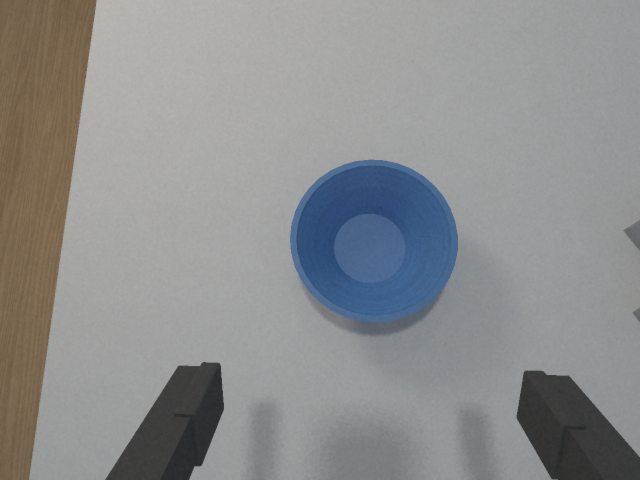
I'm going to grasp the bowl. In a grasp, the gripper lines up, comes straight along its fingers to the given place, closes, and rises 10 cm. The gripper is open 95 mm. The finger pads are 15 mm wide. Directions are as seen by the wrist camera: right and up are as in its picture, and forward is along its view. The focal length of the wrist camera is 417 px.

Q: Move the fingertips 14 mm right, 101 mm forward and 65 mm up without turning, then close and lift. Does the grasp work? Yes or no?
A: Yes
